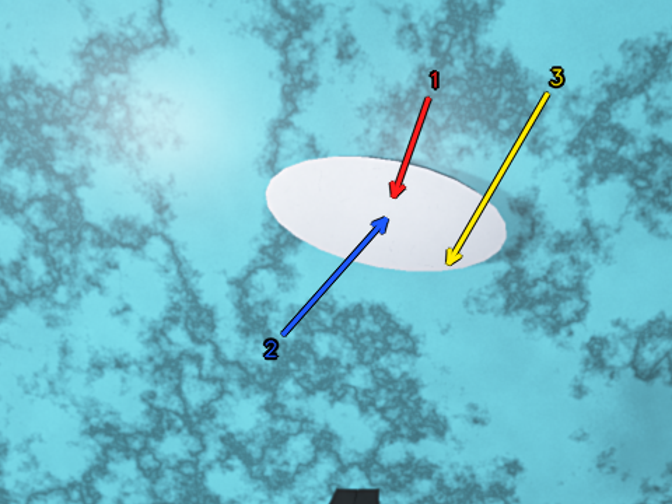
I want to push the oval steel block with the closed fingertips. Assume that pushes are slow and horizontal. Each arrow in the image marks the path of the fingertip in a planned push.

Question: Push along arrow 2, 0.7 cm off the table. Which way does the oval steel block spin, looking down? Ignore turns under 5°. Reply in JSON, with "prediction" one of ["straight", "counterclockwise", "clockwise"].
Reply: {"prediction": "straight"}
